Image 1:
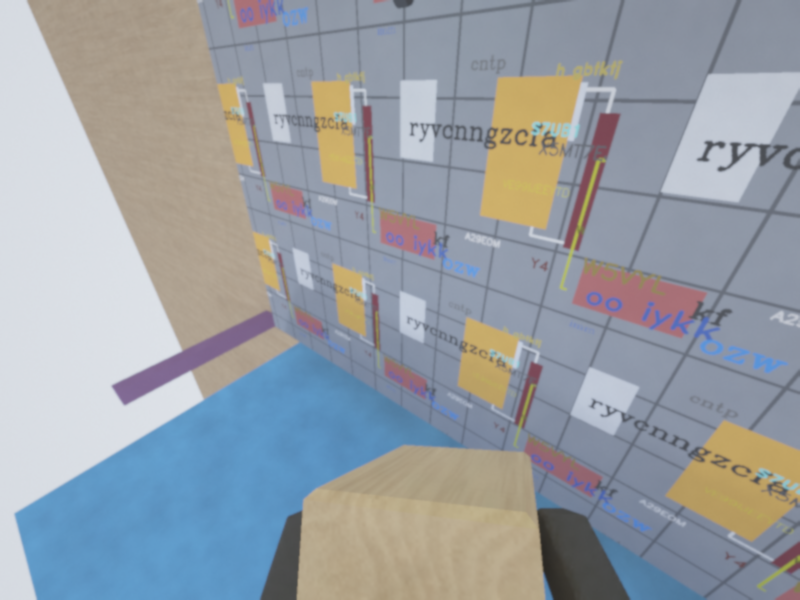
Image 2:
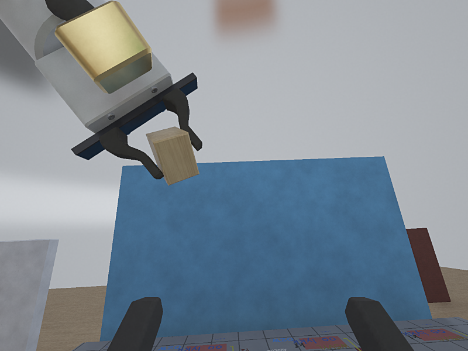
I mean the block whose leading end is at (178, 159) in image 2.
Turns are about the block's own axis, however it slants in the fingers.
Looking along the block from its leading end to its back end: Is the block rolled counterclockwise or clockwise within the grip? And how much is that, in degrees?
19° clockwise

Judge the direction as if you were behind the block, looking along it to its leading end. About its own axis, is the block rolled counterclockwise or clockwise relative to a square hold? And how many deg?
19° counterclockwise

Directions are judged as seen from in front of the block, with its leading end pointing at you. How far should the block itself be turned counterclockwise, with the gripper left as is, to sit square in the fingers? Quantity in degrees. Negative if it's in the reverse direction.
19

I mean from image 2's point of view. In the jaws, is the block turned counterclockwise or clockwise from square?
Clockwise
